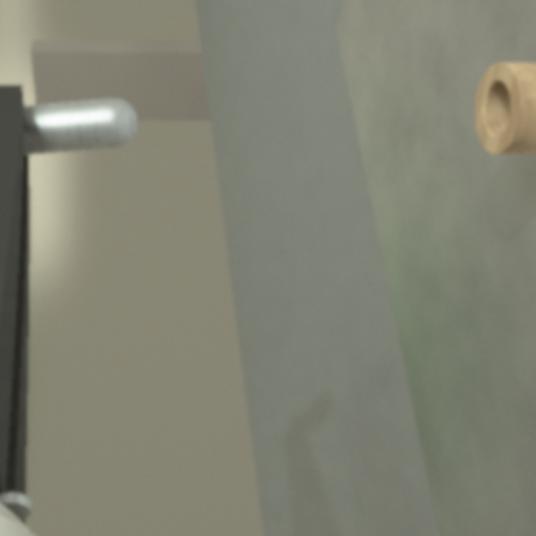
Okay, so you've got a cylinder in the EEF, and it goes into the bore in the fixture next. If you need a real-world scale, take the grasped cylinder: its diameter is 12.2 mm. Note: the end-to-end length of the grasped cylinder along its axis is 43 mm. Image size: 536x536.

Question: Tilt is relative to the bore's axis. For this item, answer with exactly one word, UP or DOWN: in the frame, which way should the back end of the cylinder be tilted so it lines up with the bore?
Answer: UP
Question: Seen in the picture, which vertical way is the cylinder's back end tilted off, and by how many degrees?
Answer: Down, 5°
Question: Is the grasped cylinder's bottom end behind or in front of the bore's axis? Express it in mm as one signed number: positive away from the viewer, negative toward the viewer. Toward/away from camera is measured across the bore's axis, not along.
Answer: +2
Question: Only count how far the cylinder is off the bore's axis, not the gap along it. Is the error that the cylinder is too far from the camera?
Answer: Yes
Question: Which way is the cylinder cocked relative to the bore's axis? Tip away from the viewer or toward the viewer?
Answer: toward
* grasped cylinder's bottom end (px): x=137, y=120
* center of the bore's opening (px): x=496, y=108
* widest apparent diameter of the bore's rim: 53 px
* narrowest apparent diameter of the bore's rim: 26 px
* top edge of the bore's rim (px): x=497, y=81
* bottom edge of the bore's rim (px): x=495, y=135
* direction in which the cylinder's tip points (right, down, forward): [0.98, -0.08, -0.16]
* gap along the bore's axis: 87 mm
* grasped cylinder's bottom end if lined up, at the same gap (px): x=137, y=105
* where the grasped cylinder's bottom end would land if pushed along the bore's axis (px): x=491, y=122
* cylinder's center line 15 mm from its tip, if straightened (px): x=75, y=120
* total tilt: 12 degrees
